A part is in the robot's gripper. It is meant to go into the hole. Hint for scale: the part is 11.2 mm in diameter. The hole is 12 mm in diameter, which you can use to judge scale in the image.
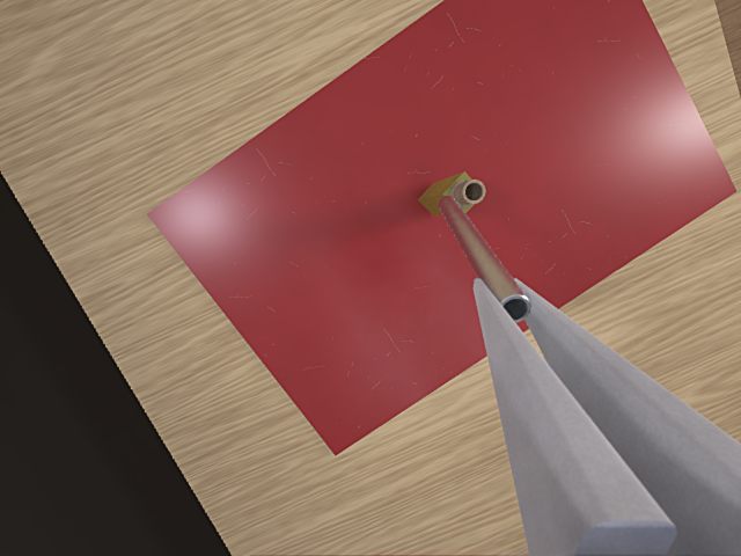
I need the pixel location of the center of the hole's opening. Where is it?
(474, 191)
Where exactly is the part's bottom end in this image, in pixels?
(447, 204)
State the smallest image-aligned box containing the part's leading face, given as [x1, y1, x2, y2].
[438, 195, 456, 212]
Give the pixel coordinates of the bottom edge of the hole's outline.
(473, 200)
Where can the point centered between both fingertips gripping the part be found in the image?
(494, 282)
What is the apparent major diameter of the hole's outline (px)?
18 px
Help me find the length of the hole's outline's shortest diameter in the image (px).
17 px
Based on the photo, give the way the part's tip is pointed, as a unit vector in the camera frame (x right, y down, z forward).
[0.00, -0.44, 0.90]
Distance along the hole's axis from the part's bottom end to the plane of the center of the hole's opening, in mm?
Can't tell exactly from this far: about 5 to 35 mm. A closer look would settle it.
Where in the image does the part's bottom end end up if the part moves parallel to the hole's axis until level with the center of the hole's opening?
(439, 205)
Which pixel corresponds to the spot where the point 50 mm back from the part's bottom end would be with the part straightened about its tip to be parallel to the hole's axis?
(470, 201)
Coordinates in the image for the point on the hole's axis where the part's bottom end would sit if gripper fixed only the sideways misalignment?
(484, 189)
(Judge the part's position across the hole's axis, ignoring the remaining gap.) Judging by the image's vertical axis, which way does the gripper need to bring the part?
Up
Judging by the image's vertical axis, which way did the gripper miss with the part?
Down
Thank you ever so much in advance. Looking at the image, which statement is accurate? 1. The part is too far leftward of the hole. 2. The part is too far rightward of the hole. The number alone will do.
1
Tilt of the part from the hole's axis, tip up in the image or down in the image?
up
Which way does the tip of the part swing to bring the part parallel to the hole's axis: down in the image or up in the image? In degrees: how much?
down, 17°
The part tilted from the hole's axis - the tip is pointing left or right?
right
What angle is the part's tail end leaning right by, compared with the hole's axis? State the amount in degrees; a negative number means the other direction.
-3
